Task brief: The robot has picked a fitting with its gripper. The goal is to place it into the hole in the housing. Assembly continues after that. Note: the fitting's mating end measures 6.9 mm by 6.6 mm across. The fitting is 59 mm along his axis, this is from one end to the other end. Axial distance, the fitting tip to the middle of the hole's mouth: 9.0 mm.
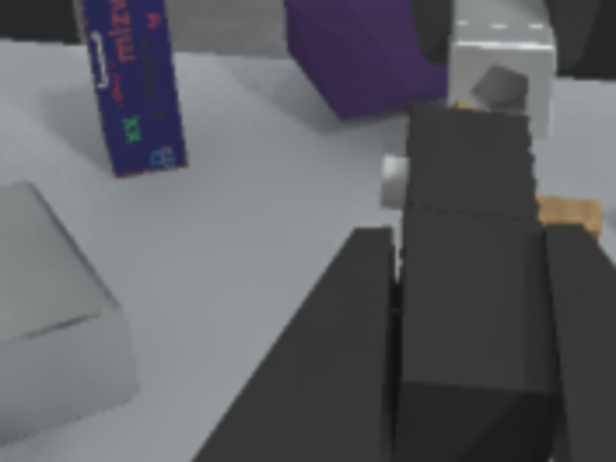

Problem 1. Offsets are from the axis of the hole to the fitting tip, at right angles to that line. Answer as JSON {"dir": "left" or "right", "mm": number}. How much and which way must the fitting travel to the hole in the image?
{"dir": "right", "mm": 4.6}

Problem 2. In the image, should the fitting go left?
No

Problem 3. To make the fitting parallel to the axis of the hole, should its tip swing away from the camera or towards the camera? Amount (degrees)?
6° away

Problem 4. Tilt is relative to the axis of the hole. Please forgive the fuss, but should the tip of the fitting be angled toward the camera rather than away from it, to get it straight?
No
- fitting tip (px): (464, 126)
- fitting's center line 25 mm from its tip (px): (468, 234)
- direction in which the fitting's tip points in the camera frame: [-0.03, -0.55, 0.84]
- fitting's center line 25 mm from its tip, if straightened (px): (466, 210)
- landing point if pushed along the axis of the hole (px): (463, 100)
